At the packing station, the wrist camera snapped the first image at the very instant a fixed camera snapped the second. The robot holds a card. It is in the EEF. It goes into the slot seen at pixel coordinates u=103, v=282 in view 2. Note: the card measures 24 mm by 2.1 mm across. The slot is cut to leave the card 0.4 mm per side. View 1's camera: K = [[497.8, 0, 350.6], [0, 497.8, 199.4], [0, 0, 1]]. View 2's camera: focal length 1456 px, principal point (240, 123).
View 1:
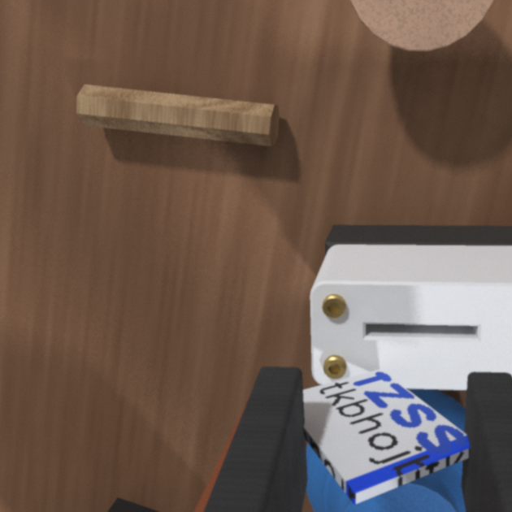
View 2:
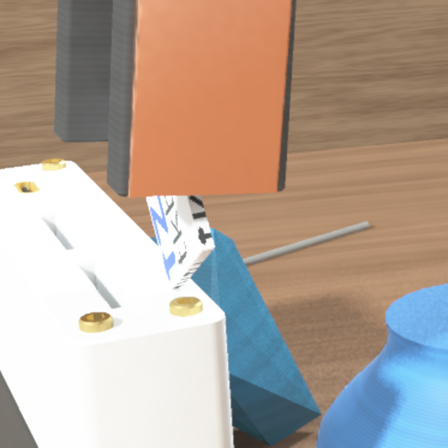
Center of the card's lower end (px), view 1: (332, 386)
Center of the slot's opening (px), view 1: (421, 332)
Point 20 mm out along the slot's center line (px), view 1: (429, 378)
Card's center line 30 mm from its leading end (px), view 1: (413, 465)
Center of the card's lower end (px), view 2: (191, 270)
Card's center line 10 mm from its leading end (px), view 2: (175, 209)
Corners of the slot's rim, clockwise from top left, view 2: (77, 262), (94, 259), (131, 304), (113, 307)
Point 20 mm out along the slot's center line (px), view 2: (93, 166)
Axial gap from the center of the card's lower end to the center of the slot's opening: 6 mm
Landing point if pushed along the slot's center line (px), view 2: (194, 309)
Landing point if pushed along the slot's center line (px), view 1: (335, 371)
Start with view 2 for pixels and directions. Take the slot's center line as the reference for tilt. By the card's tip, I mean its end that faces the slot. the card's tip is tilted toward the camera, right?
yes
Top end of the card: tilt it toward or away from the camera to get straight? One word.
toward
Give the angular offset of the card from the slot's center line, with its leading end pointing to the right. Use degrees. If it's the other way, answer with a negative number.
9.5
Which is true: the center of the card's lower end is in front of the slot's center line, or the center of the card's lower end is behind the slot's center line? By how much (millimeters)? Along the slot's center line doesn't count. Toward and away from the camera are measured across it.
In front, 16 mm
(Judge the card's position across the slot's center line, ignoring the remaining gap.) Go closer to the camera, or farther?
Farther.
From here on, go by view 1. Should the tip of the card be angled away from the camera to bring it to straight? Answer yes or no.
no
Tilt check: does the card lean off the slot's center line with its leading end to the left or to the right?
Left
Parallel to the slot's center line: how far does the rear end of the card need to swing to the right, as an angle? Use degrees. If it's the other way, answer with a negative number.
-31.9
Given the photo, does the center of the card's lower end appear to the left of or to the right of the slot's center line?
Left
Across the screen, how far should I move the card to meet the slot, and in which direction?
19 mm to the right
